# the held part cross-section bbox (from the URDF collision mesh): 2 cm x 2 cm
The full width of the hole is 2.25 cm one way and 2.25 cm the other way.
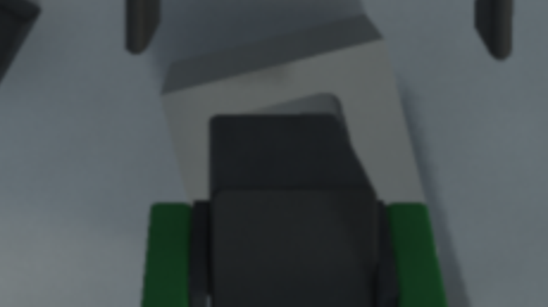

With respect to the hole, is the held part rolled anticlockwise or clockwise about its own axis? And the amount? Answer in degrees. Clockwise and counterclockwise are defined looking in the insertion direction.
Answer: 14 deg clockwise
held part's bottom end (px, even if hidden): (273, 177)
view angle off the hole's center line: 13 deg
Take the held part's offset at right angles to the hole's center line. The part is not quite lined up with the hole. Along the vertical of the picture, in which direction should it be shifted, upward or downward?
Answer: Downward
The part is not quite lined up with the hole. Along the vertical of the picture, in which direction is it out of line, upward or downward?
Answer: Upward
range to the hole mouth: 23.0 cm
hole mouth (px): (287, 170)
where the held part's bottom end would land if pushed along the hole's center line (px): (271, 153)
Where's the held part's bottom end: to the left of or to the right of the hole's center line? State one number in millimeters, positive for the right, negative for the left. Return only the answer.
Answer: -3
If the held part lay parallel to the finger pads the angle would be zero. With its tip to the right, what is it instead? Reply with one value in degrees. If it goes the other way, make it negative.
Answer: -2
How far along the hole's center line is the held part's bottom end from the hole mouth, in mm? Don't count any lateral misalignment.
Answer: Can't tell exactly when looking along the axis: about 0 to 22 mm. A side view would settle it.
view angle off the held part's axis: 14 deg
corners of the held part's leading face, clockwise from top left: (211, 116), (336, 116), (335, 238), (211, 239)
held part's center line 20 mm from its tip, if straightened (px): (277, 212)
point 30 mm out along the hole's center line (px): (295, 219)
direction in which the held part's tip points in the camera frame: [-0.03, -0.07, 1.00]
